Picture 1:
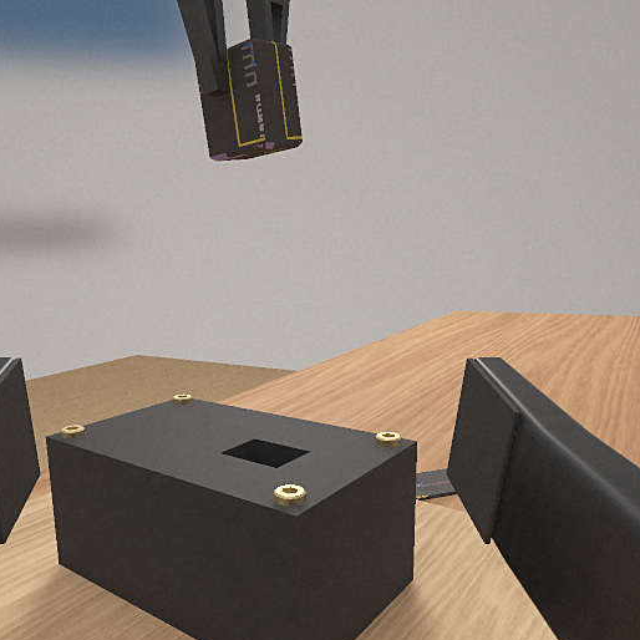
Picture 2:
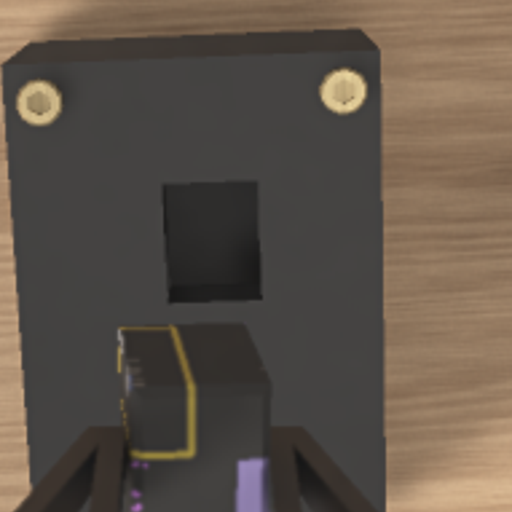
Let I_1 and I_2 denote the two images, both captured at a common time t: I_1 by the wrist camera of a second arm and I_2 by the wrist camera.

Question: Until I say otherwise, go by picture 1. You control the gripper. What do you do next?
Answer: Tilt the grasped part's tail end 7° right and 3° to the far side, pivoting on its leading end. Twist it 2° counterclockwise, as seen from its tail end. Move the grasped part 4.0 mm to the near side. Then guide it straight in.
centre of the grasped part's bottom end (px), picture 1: (256, 154)
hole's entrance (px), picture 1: (265, 452)
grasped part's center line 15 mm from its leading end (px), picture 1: (247, 85)
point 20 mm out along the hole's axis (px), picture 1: (263, 375)
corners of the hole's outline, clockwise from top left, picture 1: (219, 453), (254, 438), (310, 451), (277, 468)
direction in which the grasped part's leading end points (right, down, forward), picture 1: [0.15, 0.96, 0.25]
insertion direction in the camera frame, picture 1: [0.03, 0.98, 0.20]
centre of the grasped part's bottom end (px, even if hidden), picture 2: (181, 397)
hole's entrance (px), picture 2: (212, 242)
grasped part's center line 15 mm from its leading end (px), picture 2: (195, 446)
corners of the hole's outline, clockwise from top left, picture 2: (161, 184), (258, 180), (262, 300), (167, 303)
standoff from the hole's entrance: 72.5 mm
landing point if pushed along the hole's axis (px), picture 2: (193, 260)
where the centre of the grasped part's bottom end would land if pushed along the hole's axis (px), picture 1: (263, 447)
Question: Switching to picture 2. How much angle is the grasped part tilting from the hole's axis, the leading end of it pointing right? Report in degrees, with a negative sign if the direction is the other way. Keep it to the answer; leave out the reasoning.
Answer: -7
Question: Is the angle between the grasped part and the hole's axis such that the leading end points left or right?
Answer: left
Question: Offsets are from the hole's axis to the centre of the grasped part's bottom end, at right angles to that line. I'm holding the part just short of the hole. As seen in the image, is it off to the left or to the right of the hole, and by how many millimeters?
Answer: To the left, 2.8 mm
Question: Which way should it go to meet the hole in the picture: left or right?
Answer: Right
